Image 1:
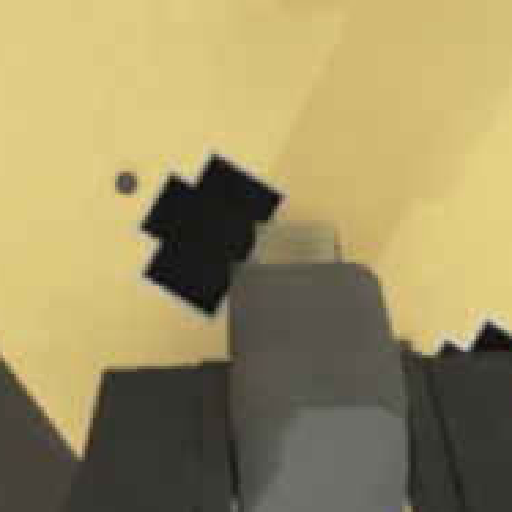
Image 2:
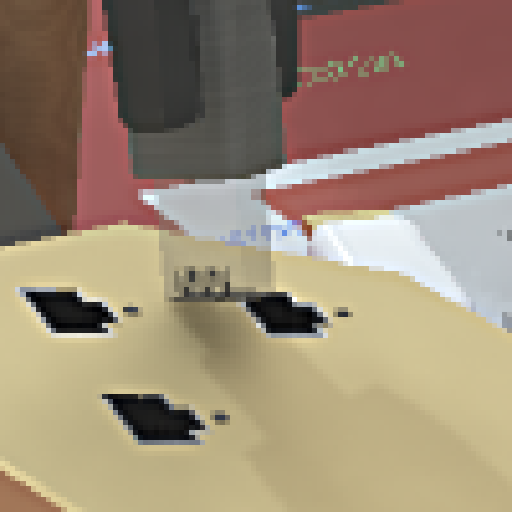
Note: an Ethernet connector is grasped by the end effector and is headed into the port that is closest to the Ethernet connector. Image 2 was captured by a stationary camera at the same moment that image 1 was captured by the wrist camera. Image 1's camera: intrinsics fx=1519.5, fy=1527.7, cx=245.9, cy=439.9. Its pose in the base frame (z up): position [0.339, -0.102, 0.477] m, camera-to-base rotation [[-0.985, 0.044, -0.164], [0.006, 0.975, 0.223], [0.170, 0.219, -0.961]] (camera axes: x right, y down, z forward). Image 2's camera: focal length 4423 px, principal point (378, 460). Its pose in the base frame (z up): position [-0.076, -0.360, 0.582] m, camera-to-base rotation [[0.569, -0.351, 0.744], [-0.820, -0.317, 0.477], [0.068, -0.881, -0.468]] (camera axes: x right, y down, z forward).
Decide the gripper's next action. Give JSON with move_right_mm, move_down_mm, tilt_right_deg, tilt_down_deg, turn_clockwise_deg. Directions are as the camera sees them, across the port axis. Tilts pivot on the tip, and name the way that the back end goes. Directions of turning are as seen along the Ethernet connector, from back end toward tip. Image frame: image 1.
{"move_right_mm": -7.1, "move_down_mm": -4.1, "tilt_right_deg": 1, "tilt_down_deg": -21, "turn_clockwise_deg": 33}
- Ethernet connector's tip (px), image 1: (296, 285)
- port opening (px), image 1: (212, 235)
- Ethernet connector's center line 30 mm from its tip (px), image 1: (317, 461)
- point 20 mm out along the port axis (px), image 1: (219, 239)
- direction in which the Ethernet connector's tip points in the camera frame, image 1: [-0.02, -0.49, 0.87]
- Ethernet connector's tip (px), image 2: (220, 297)
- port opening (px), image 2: (278, 314)
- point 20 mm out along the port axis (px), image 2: (310, 162)
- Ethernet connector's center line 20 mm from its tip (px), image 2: (205, 131)
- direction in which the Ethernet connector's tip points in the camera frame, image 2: [0.08, 0.98, 0.20]
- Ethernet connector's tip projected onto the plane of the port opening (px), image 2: (216, 313)
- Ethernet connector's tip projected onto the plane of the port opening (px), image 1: (294, 283)
